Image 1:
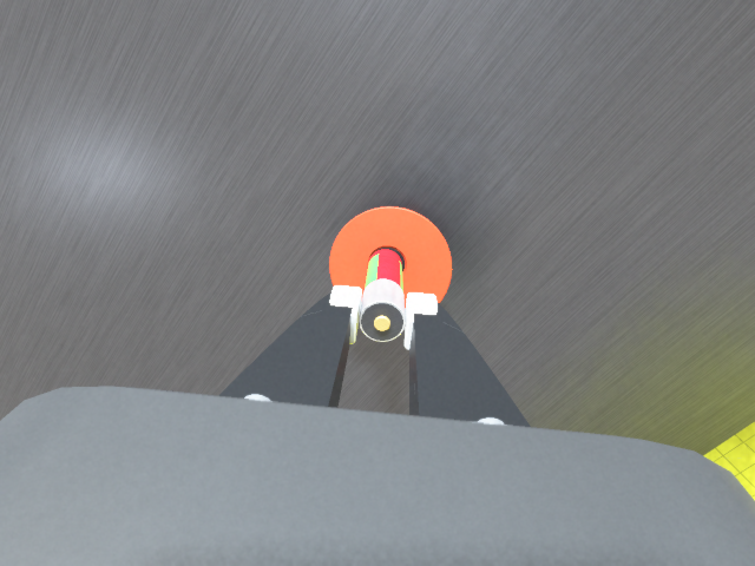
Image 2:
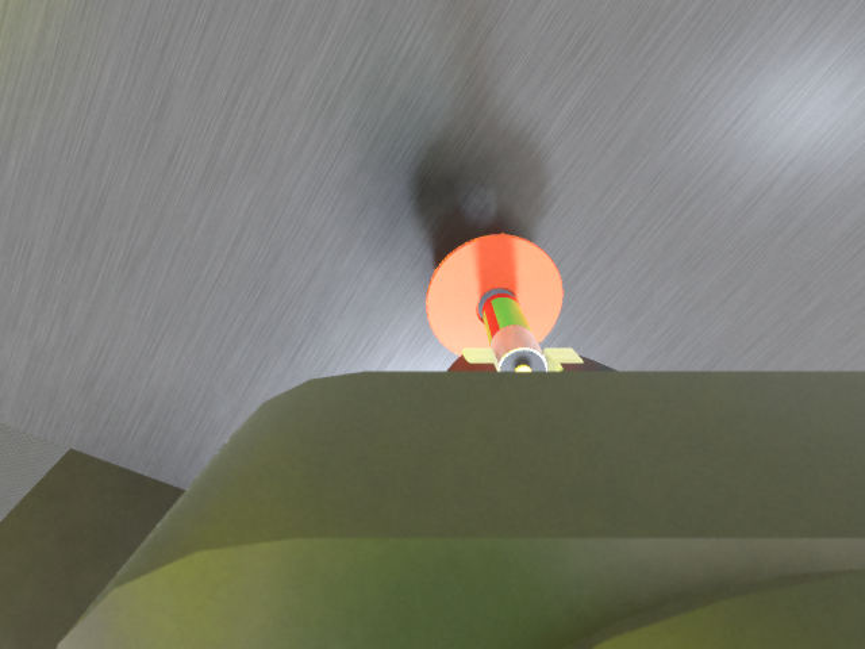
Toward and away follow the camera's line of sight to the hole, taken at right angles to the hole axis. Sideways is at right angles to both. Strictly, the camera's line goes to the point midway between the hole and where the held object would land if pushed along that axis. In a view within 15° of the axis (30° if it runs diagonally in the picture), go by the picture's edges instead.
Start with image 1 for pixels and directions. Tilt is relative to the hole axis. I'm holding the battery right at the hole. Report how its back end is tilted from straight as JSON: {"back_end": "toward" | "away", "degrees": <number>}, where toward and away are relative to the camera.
{"back_end": "away", "degrees": 3.4}
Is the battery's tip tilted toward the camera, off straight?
Yes.
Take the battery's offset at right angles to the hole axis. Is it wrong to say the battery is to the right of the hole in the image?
Yes
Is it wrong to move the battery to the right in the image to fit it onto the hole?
No
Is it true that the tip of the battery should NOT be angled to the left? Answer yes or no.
yes
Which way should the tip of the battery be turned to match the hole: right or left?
Right
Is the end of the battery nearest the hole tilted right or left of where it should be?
left
